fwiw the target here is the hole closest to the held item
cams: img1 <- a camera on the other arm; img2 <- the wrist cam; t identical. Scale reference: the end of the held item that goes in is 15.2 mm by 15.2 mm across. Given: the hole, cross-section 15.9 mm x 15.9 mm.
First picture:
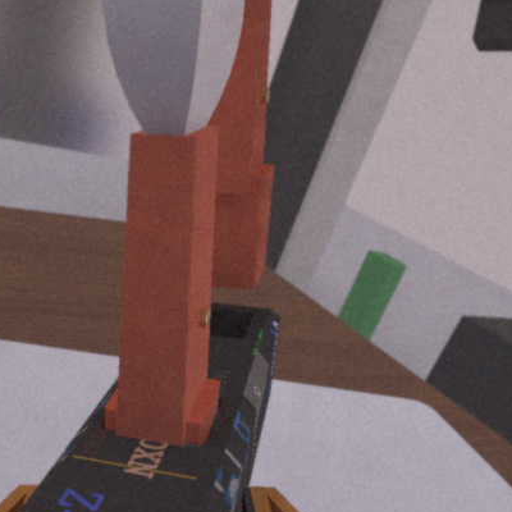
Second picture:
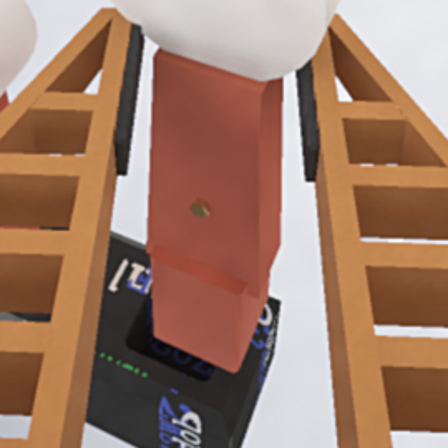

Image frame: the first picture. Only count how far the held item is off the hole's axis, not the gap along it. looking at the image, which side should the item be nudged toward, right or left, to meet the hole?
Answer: left
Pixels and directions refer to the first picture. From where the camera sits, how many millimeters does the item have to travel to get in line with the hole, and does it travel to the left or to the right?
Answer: 2.0 mm, to the left
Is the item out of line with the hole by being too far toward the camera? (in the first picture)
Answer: No
